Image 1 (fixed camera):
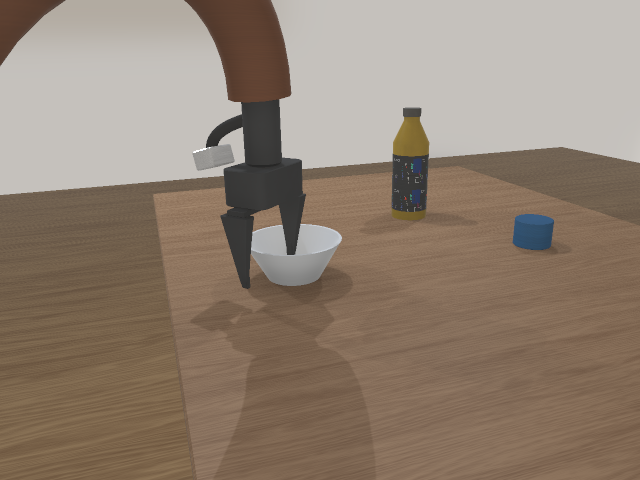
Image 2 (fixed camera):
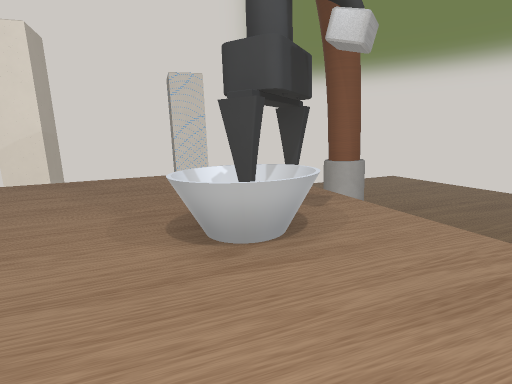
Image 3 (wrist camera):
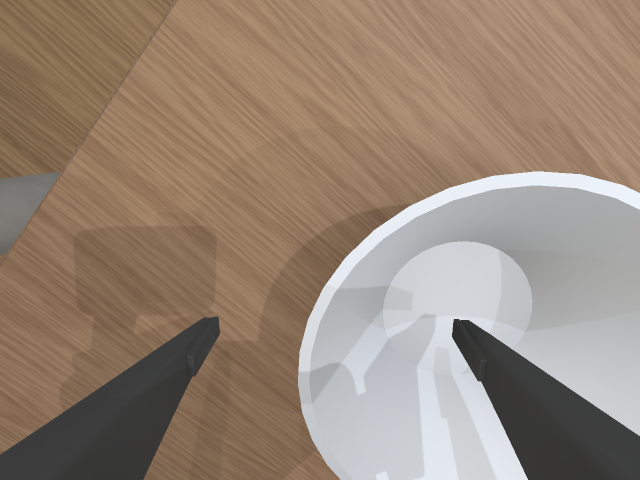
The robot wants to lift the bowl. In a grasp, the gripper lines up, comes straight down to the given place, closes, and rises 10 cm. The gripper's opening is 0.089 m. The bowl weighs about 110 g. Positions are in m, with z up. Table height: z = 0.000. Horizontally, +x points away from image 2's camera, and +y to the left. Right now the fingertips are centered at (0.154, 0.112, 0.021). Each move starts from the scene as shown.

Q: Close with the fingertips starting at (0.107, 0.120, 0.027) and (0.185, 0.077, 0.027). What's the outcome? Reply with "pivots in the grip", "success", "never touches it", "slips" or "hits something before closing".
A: pivots in the grip

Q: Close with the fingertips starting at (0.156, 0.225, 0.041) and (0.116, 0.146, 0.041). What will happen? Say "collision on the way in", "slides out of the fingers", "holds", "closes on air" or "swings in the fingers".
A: swings in the fingers

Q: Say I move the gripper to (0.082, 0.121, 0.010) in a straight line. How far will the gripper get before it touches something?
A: About 0.039 m

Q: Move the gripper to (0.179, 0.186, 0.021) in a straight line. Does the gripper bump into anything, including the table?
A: Yes.

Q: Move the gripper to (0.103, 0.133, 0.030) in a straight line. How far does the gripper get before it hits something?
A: About 0.035 m
